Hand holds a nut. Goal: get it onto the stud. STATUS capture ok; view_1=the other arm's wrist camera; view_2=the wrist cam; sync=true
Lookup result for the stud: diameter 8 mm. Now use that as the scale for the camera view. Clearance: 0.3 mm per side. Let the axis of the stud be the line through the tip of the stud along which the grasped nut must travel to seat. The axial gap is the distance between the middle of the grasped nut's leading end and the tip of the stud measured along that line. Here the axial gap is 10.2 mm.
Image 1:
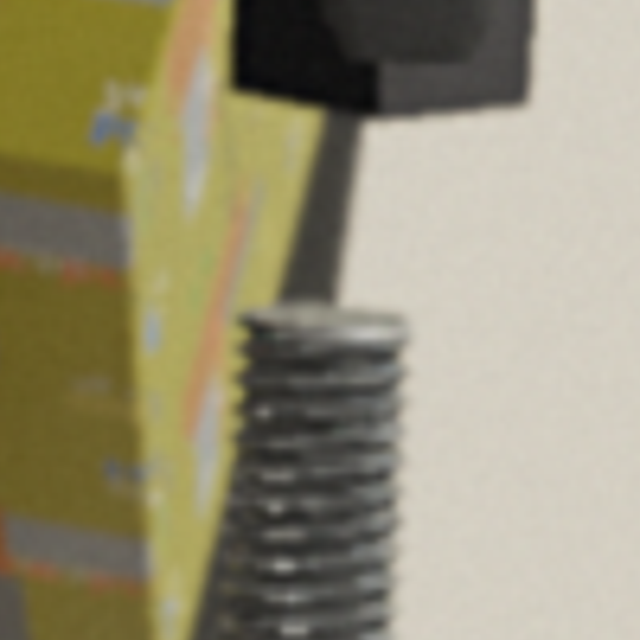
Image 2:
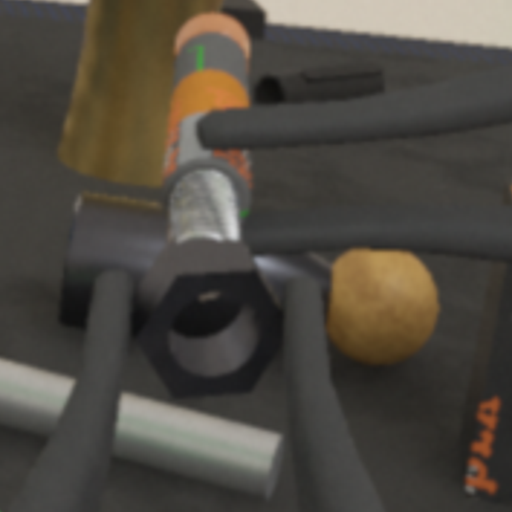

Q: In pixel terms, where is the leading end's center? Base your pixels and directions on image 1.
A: (378, 81)
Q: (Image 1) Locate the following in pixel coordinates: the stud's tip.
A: (325, 315)
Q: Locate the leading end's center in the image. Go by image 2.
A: (201, 299)
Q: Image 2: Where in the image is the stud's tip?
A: (202, 267)
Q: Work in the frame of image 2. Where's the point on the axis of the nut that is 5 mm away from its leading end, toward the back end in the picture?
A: (211, 325)
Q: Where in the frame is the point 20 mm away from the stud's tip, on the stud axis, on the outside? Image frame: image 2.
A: (198, 369)
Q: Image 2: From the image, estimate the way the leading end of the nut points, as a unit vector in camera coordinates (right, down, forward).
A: [-0.21, -0.25, 0.95]
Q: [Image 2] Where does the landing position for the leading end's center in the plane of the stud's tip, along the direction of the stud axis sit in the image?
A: (203, 251)
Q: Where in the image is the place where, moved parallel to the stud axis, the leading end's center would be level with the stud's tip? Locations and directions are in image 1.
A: (366, 317)
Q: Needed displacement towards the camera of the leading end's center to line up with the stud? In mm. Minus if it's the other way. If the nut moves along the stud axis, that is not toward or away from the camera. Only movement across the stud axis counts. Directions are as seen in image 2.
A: -1.8
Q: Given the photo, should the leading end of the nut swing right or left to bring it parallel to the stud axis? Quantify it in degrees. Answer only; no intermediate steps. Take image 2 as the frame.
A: 11° right
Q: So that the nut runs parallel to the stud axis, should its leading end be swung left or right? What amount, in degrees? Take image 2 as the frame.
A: 11° right
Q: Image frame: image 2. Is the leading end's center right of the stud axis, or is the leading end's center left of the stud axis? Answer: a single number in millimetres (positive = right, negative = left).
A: 0.1
